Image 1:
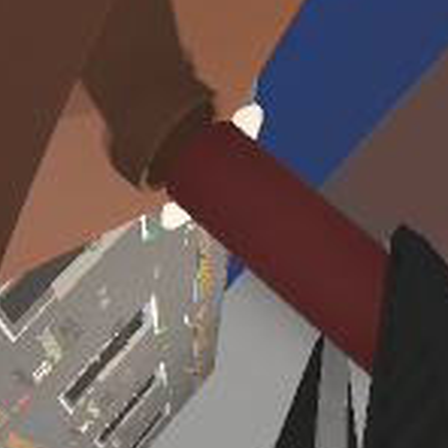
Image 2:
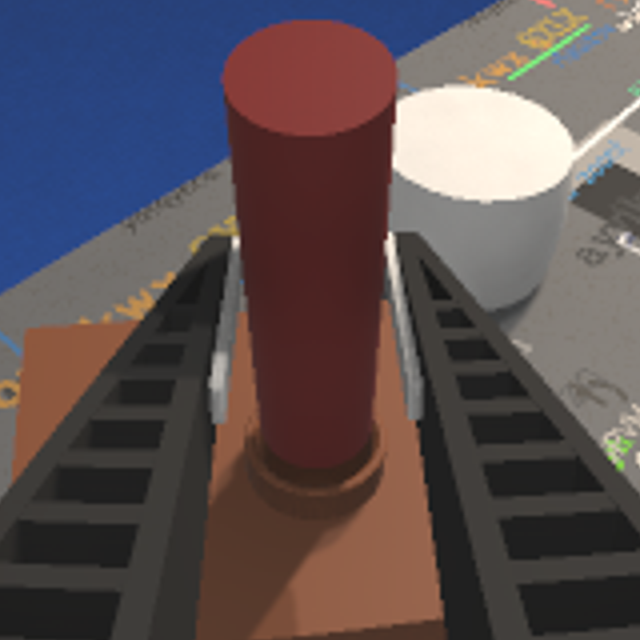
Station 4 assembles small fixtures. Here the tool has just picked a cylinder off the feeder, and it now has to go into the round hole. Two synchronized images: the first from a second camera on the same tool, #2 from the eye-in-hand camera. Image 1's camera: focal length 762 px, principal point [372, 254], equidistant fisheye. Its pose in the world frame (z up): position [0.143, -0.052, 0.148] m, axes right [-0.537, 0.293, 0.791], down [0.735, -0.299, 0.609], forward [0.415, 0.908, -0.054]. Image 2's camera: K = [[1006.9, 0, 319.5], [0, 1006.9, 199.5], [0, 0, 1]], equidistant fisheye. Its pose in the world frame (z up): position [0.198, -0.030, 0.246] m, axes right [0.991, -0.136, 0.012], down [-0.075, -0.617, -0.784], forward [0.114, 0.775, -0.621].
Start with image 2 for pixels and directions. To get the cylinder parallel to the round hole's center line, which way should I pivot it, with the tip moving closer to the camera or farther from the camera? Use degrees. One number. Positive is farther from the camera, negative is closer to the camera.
-10
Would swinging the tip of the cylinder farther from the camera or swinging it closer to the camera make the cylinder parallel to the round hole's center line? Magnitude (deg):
closer, 10°
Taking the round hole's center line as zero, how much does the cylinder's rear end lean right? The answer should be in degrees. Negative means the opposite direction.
-1
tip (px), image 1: [202, 161]
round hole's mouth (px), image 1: [183, 146]
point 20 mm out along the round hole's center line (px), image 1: [253, 200]
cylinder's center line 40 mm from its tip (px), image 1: [339, 278]
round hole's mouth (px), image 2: [315, 436]
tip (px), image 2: [316, 417]
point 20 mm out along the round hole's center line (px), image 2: [316, 366]
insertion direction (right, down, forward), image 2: [-0.01, 0.78, 0.62]
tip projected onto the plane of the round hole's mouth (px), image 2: [316, 436]
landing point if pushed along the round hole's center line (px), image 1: [183, 146]
